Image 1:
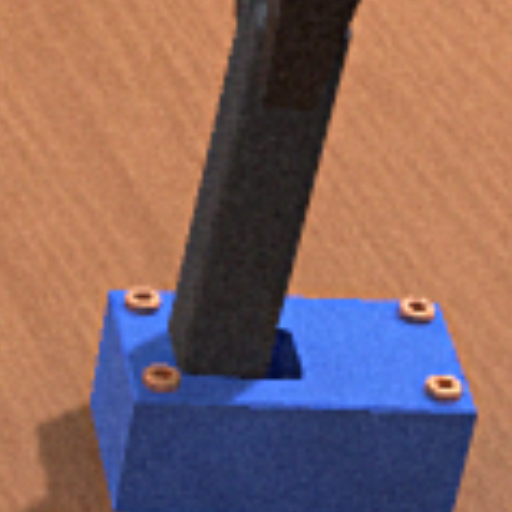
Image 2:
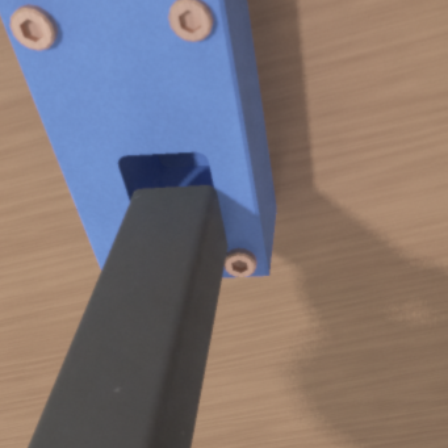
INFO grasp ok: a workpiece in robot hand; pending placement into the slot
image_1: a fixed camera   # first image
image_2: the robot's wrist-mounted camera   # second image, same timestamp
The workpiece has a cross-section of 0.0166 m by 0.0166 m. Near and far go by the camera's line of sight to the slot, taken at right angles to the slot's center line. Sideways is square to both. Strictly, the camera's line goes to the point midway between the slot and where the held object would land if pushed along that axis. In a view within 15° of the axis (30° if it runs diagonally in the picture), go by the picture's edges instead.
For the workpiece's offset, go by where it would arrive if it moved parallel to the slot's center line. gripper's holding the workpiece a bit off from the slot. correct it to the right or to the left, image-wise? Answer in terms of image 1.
to the right
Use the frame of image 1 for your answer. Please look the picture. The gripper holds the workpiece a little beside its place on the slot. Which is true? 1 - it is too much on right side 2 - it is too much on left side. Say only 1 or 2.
2
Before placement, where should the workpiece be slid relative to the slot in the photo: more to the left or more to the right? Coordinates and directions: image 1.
It should be slid more to the right.
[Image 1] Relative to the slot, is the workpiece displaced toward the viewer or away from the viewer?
Toward the viewer
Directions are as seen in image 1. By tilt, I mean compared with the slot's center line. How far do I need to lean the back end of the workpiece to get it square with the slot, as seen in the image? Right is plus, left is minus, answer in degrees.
-2°
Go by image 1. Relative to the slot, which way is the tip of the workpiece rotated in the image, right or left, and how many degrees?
Left, 2 degrees
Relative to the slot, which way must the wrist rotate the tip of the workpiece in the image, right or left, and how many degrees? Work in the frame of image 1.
Right, 2 degrees
